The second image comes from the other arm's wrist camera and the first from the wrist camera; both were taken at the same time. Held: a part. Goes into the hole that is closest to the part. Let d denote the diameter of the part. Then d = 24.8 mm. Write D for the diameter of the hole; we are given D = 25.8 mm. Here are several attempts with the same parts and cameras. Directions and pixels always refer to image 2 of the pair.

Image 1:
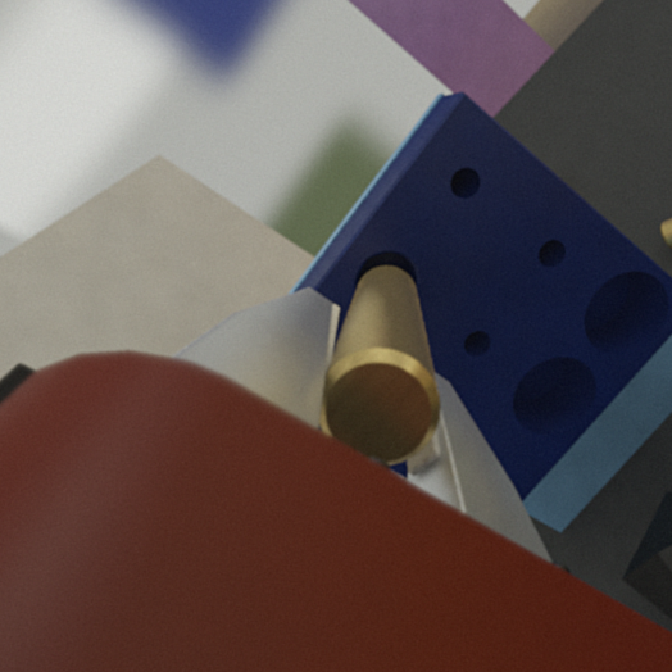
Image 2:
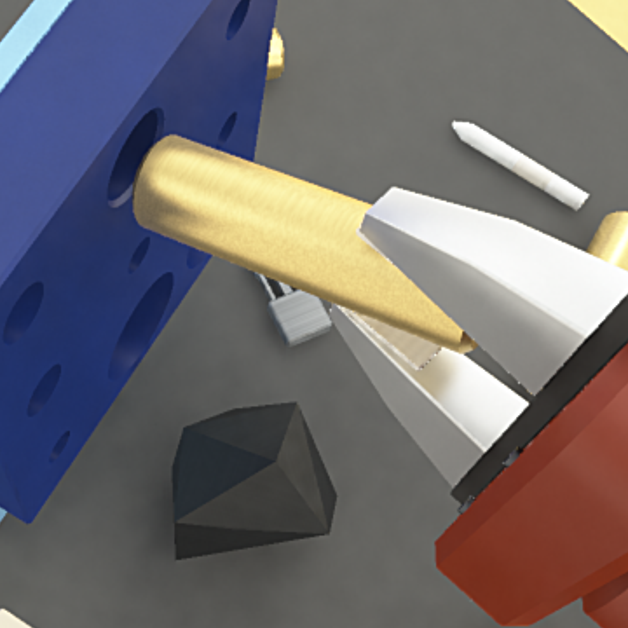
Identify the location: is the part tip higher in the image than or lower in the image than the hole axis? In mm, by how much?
2.6 mm lower

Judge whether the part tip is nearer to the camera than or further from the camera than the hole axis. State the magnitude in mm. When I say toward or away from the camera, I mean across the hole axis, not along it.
1.3 mm nearer

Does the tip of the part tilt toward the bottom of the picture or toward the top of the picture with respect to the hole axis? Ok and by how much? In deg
6.5° down

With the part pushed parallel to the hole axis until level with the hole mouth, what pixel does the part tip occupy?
(130, 166)

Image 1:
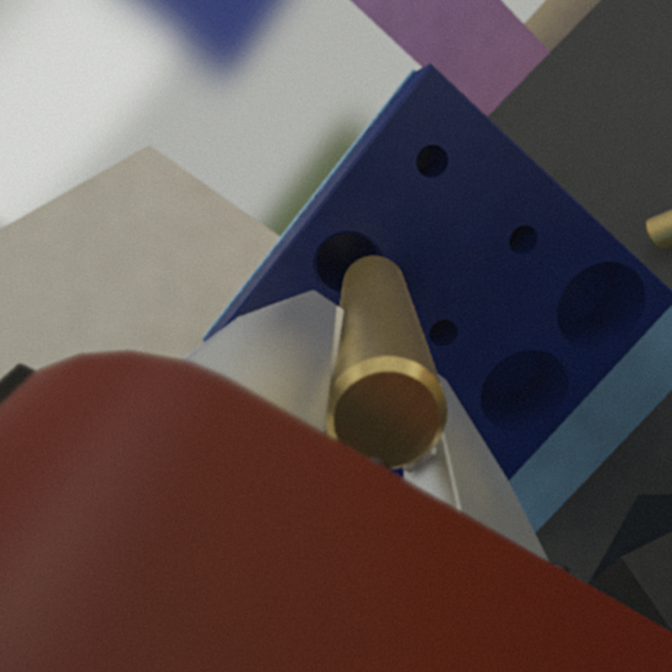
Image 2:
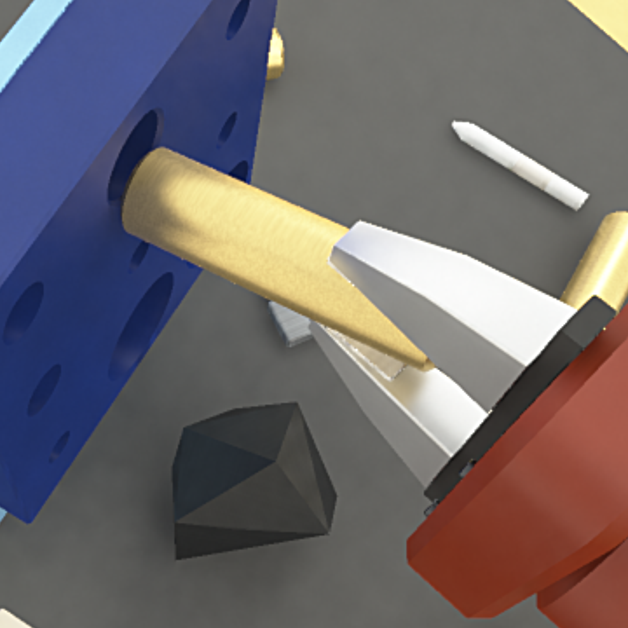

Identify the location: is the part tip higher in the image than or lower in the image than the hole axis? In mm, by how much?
6.3 mm lower

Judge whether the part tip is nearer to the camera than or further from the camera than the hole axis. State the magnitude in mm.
11.5 mm further

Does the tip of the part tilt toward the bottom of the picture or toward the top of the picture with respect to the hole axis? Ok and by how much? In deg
3.5° down

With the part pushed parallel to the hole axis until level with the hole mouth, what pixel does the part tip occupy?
(136, 185)

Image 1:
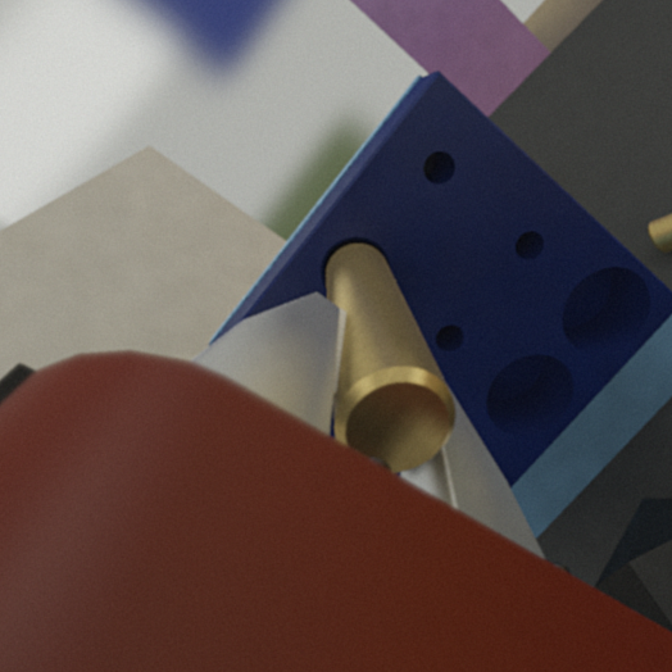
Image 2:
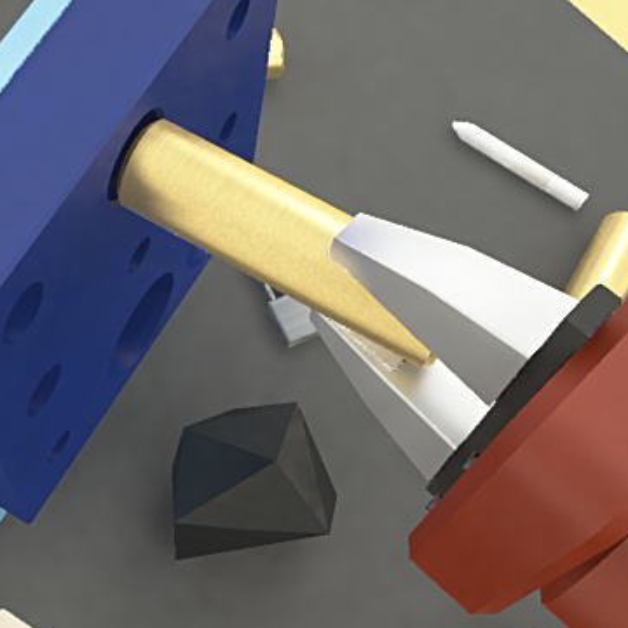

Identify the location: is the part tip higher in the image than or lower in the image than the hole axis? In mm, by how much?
0.2 mm lower

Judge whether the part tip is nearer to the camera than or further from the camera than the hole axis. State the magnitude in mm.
0.4 mm further

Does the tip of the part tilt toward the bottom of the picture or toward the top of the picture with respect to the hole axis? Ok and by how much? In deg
0.1° down

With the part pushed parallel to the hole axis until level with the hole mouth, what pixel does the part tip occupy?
(136, 159)

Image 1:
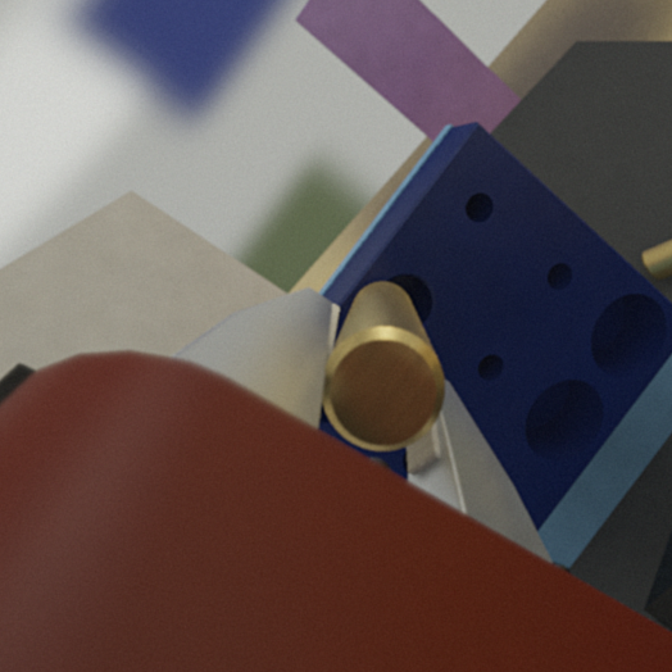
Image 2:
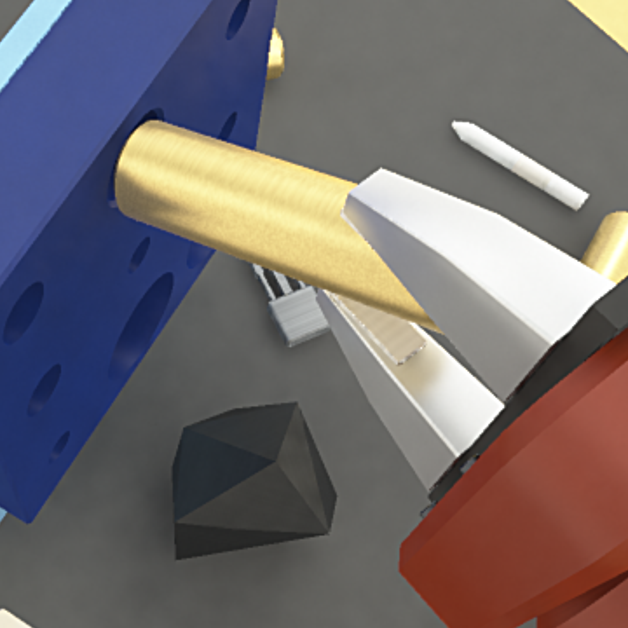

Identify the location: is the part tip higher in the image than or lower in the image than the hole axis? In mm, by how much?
1.8 mm lower

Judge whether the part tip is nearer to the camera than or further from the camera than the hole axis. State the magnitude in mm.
10.9 mm nearer

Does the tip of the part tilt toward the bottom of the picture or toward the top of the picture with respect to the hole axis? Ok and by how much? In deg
7.6° down

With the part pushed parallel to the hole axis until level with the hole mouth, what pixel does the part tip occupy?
(121, 158)

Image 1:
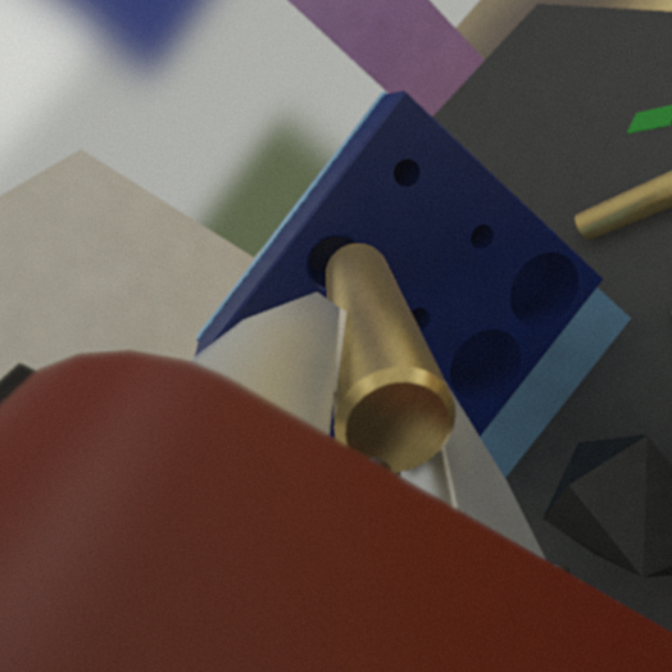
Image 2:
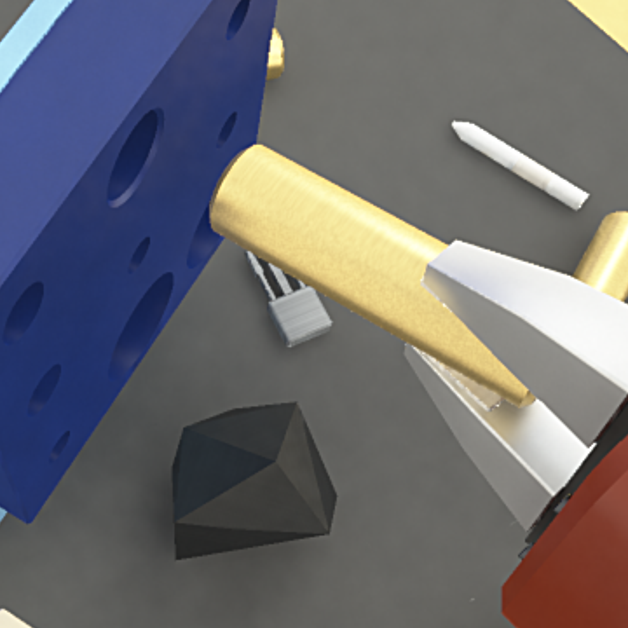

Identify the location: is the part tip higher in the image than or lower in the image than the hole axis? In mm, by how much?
5.4 mm higher

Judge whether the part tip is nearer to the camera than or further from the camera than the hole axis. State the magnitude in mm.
2.5 mm further

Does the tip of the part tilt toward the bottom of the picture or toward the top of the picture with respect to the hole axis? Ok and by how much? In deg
1.3° up

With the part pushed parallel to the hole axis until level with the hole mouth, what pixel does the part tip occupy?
(147, 140)
